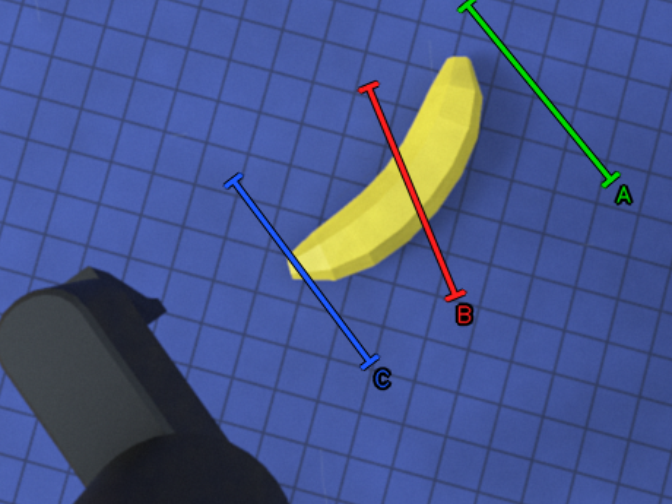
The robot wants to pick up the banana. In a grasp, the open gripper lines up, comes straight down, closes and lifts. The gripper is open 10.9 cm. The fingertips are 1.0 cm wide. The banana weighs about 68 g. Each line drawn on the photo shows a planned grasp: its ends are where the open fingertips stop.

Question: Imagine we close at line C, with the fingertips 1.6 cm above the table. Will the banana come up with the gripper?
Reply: No
